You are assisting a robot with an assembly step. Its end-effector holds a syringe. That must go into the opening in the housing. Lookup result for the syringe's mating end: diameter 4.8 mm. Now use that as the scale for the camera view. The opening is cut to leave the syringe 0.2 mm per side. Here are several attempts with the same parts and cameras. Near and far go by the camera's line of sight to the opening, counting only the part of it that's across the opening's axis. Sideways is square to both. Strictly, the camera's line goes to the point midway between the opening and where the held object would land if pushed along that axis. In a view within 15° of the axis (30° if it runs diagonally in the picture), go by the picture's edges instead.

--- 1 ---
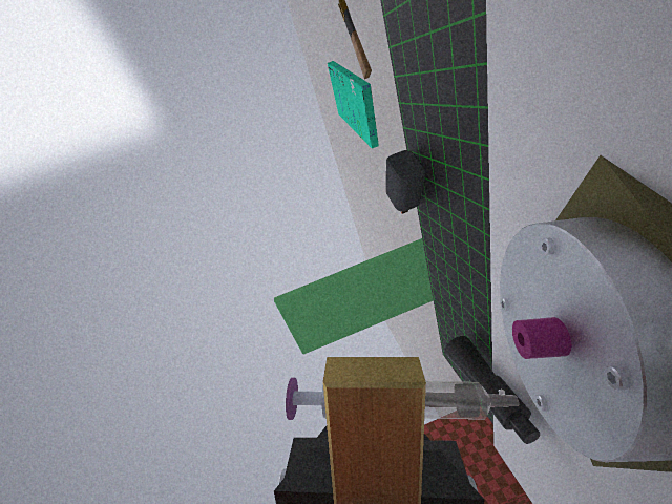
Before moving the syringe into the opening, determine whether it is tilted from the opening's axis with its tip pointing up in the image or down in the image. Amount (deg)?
down, 4°
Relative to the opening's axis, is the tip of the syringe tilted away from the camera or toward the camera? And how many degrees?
away, 4°

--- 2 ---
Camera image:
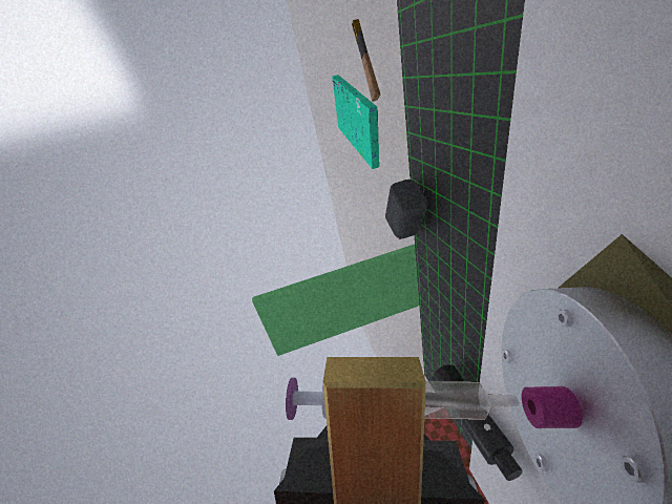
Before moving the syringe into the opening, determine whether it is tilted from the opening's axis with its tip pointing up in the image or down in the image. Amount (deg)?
down, 2°
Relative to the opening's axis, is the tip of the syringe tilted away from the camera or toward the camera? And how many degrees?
toward, 1°

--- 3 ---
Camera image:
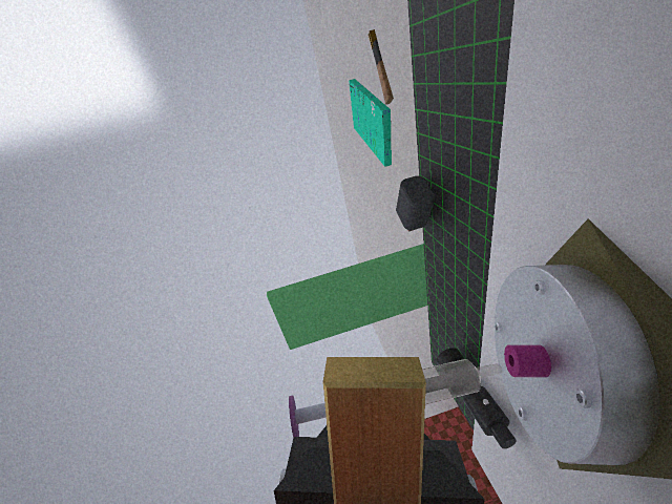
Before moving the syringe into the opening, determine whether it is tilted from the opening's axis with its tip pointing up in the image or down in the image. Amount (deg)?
up, 12°
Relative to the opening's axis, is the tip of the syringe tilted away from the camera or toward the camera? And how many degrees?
away, 9°

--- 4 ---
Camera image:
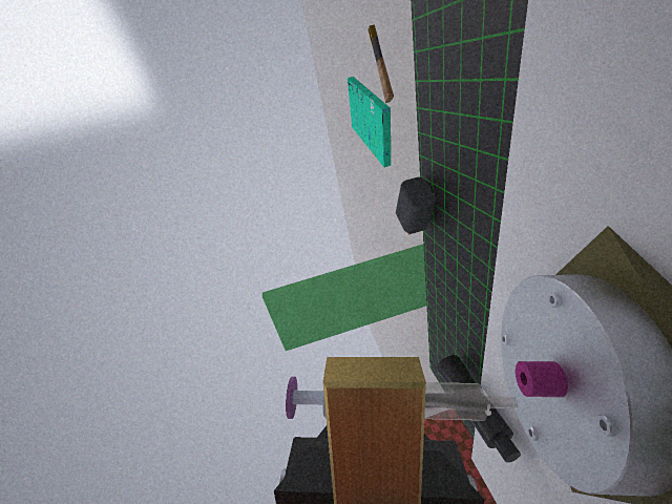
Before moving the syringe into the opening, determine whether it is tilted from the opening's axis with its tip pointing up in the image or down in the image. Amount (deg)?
0°
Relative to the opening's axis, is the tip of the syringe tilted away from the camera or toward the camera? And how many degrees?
away, 1°

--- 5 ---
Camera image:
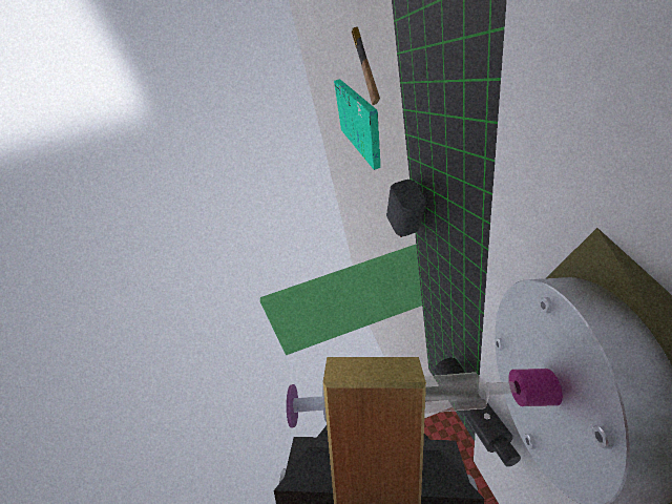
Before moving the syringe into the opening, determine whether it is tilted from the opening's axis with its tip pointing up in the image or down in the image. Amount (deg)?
up, 3°
